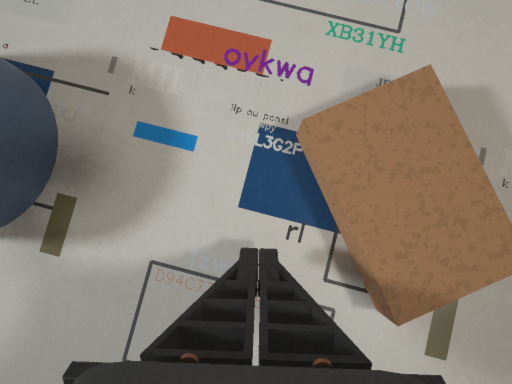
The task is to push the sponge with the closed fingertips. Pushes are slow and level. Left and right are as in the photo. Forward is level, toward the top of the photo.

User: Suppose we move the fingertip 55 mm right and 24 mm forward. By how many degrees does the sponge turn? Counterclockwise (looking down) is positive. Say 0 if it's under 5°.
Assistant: 0
